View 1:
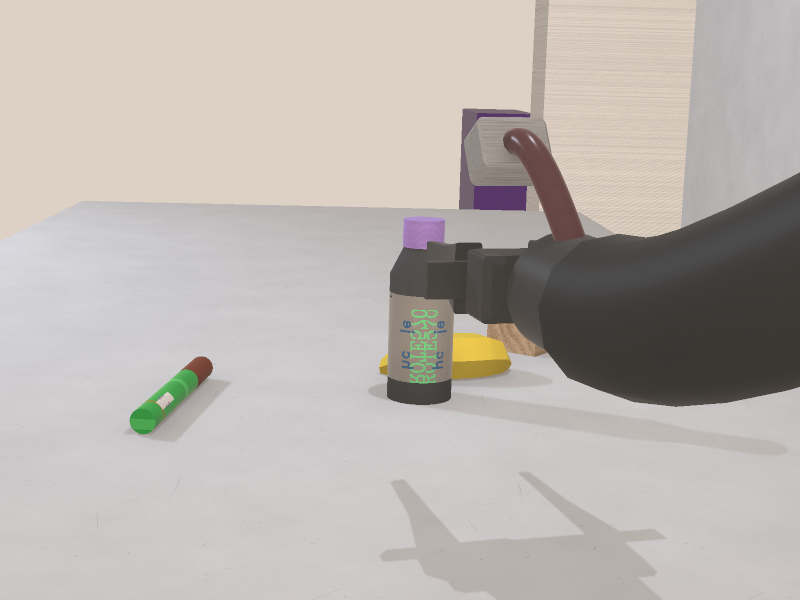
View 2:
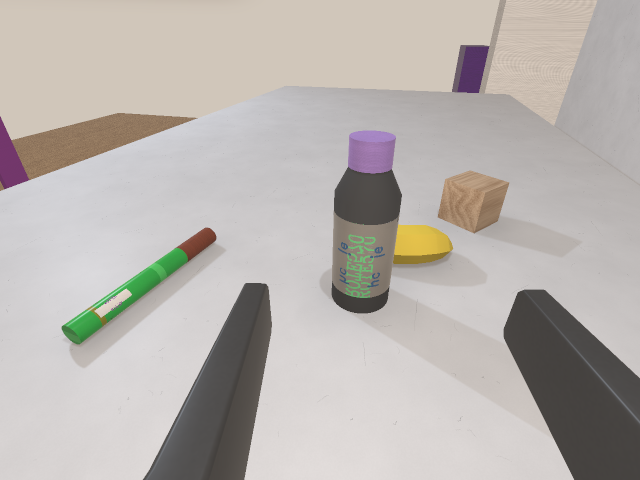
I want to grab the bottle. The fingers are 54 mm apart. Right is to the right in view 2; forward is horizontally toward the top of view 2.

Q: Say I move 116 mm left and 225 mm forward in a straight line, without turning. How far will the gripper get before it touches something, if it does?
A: All the way
